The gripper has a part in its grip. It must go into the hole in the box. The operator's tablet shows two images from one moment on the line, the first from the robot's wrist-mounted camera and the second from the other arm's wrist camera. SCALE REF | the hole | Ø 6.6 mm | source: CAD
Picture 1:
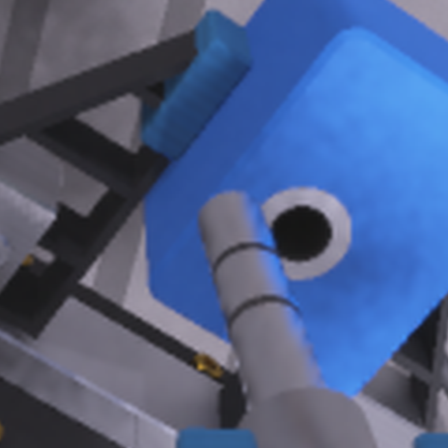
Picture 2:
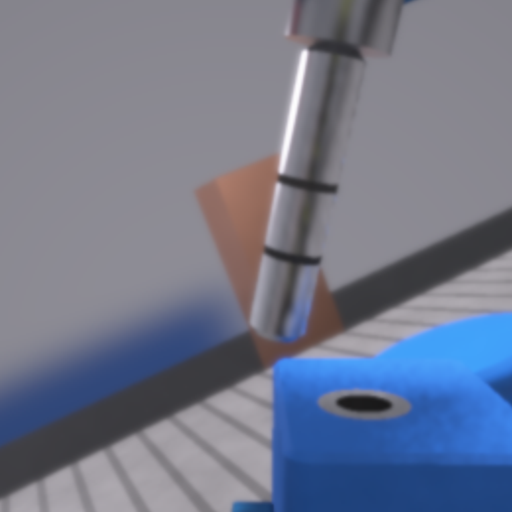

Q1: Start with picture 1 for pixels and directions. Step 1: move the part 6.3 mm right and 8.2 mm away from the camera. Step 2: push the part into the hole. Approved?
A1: No. Swing the part's back end 3° left and 11° towards the camera, pivoting on its tip. Then make that move, and guide it straight in.
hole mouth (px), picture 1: (300, 234)
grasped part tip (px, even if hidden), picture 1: (228, 213)
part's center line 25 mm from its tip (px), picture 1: (285, 393)
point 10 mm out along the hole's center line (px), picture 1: (314, 280)
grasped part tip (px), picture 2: (275, 335)
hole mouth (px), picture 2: (363, 403)
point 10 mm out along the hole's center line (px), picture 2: (368, 318)
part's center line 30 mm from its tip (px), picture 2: (337, 46)
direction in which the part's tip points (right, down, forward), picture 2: [-0.18, 0.91, 0.36]
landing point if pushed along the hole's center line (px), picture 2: (274, 401)
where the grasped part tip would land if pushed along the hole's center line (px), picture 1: (221, 179)
